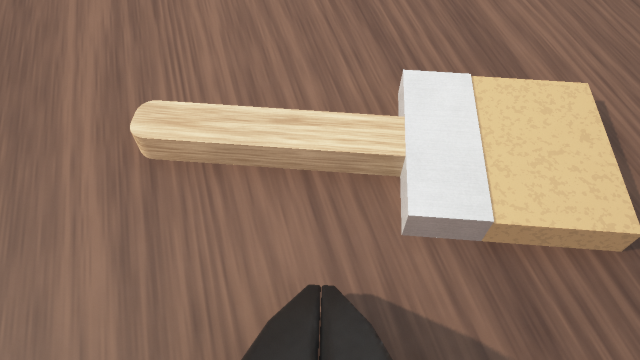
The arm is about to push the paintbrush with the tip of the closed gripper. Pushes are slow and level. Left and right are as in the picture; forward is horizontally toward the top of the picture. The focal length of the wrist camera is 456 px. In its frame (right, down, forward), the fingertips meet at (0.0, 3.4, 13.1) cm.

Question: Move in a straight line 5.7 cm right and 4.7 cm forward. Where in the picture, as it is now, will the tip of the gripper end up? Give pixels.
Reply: (483, 167)

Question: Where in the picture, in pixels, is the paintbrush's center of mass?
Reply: (425, 147)

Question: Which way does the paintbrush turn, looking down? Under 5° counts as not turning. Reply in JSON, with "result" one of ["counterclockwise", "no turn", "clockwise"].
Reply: {"result": "counterclockwise"}

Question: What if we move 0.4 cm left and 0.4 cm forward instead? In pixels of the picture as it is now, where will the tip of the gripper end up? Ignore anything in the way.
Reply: (308, 287)
